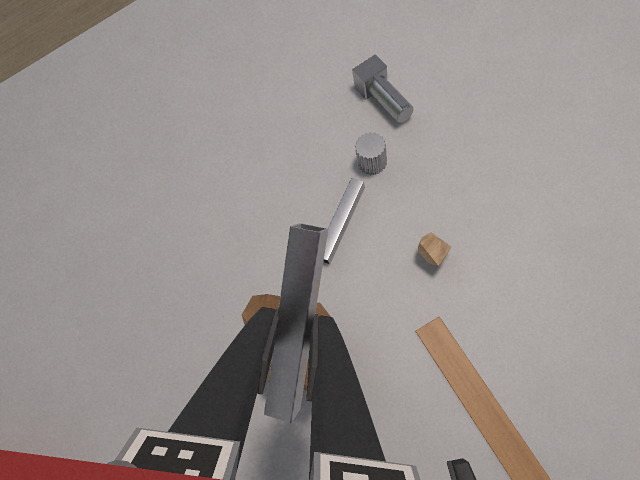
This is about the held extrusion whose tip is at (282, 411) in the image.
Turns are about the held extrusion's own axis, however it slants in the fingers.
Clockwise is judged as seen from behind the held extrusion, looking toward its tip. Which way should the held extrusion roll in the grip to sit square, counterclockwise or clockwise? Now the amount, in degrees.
Counterclockwise, 16.3°
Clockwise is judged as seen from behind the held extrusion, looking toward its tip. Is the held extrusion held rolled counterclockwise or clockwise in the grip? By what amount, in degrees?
Clockwise, 16.3°
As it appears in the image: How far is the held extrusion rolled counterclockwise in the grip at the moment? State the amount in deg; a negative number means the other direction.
-16.3
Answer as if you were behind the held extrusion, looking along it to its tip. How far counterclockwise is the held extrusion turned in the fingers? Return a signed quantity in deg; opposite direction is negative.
-16.3
